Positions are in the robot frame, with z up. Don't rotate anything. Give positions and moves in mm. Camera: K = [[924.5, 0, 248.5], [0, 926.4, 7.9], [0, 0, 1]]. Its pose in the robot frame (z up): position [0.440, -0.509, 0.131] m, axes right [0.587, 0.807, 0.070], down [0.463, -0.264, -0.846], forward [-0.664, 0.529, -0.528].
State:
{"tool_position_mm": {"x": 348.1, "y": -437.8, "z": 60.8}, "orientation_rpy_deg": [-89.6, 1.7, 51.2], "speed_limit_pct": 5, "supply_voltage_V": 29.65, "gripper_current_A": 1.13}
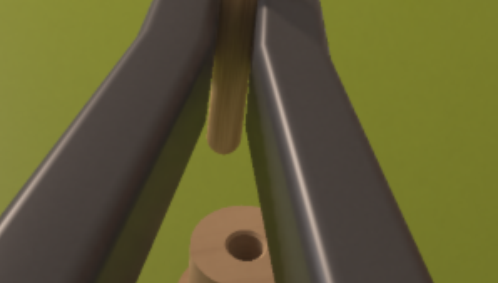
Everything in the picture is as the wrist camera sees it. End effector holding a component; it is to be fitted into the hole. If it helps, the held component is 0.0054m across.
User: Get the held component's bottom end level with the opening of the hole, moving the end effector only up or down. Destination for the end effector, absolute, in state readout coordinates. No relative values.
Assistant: {"x": 348.1, "y": -437.8, "z": 44.6}
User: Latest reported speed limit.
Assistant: 5%
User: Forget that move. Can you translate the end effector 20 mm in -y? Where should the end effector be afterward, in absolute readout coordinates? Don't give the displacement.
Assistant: {"x": 348.1, "y": -457.8, "z": 60.8}
